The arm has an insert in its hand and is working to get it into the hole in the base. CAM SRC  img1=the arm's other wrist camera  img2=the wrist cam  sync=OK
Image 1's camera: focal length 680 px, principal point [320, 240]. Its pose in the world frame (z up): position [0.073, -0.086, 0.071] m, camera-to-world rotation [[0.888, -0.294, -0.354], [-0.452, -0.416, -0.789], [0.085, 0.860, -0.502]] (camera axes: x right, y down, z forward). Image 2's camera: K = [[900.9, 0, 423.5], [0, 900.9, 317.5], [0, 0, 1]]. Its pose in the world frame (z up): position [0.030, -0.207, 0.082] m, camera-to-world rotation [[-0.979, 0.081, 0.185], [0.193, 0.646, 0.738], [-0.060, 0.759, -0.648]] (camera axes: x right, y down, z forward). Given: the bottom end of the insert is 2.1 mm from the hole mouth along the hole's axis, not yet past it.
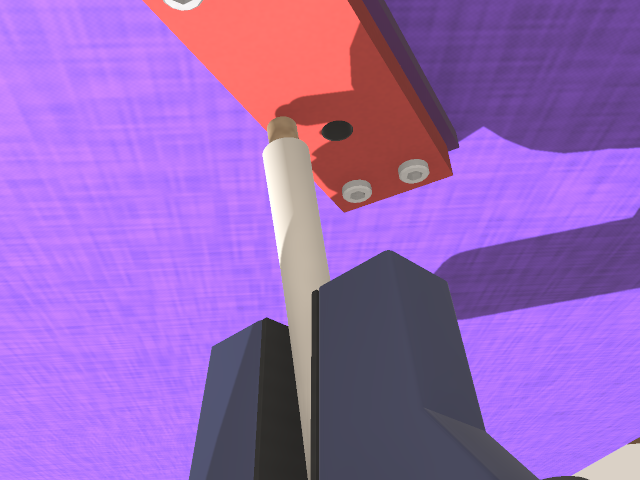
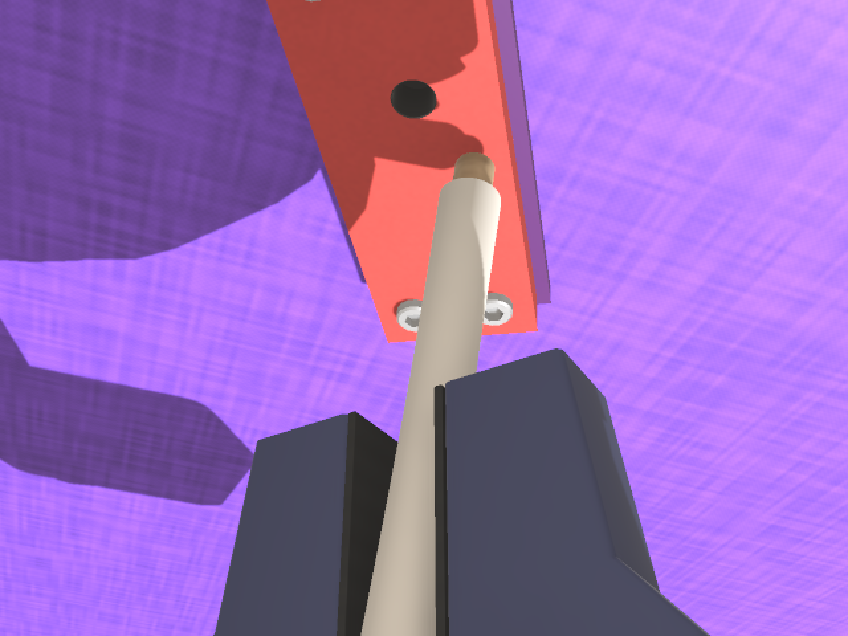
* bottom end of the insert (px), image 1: [281, 126]
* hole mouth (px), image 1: [337, 131]
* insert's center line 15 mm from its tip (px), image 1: [295, 216]
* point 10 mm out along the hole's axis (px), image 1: [344, 189]
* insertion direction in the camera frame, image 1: [-0.09, -0.86, 0.50]
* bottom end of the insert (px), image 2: [475, 166]
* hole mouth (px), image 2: [413, 99]
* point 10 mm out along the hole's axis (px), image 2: [406, 166]
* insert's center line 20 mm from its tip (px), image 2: [451, 323]
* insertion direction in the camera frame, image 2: [0.06, -0.76, 0.65]
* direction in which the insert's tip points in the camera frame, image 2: [0.14, -0.78, 0.60]
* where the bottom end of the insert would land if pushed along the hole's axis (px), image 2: [475, 153]
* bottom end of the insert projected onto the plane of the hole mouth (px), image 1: [280, 114]
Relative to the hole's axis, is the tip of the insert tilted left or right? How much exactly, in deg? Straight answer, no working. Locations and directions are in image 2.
4 deg right
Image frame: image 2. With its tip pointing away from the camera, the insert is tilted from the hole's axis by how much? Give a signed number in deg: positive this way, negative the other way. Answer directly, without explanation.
-3
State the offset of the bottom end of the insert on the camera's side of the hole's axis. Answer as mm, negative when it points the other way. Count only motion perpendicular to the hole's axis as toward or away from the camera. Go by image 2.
-6
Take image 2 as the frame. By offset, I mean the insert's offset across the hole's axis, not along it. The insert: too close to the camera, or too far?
Too far
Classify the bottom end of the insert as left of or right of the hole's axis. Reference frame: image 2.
right
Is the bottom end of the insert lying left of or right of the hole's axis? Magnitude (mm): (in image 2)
7 mm right
